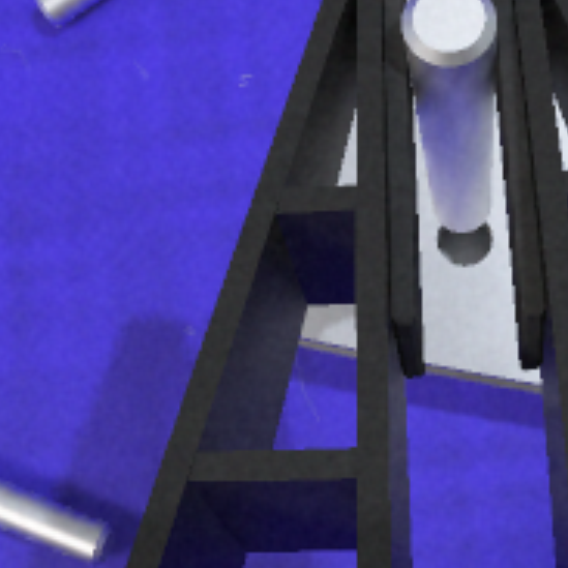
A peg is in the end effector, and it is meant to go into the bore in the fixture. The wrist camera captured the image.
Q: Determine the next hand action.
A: It's lined up and straight, so guide it straight in.

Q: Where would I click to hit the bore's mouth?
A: (464, 238)

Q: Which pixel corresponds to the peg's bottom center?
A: (462, 205)

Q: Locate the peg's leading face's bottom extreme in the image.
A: (462, 227)

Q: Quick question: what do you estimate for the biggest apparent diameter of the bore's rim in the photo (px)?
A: 56

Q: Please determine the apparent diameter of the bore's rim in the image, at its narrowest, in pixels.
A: 54

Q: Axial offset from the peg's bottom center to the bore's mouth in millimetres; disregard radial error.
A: Hard to tell when looking along the axis: probably 13 to 27 mm. A look from the side would settle it.

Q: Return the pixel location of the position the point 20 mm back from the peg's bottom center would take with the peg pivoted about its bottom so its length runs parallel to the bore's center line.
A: (458, 146)

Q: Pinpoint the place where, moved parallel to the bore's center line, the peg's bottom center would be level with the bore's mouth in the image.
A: (464, 238)
